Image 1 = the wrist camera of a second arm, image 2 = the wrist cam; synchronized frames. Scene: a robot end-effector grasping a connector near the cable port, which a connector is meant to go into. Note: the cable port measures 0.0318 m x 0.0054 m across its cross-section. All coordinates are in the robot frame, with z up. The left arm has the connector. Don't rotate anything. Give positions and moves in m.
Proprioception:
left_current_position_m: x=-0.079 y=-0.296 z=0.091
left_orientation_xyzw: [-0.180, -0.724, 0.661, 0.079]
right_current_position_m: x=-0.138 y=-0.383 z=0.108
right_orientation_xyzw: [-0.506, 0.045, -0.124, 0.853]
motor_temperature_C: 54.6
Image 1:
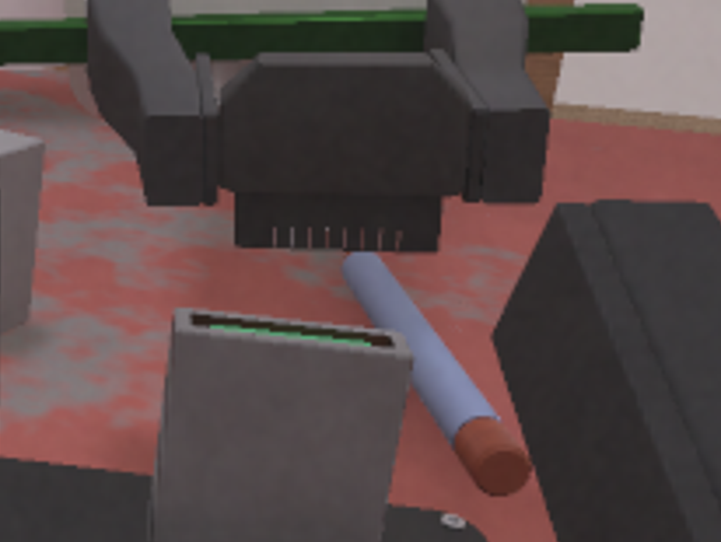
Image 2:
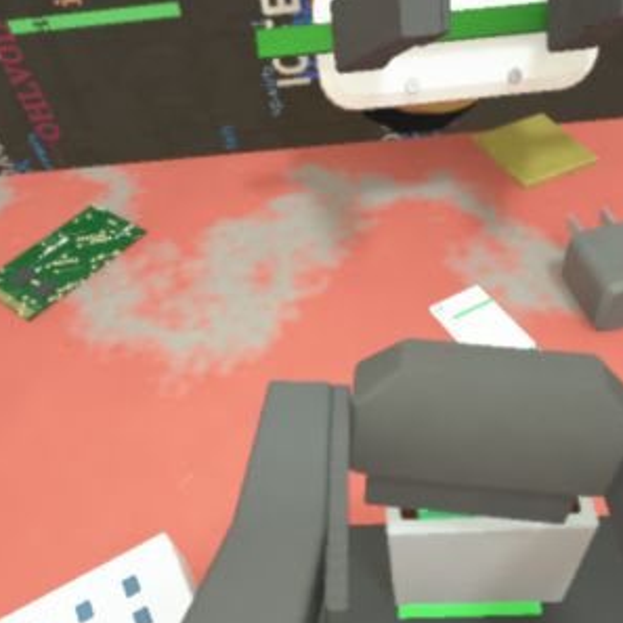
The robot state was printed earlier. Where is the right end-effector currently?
x=-0.138 y=-0.383 z=0.108
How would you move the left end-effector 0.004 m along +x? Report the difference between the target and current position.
x=0.004 y=0.000 z=0.000
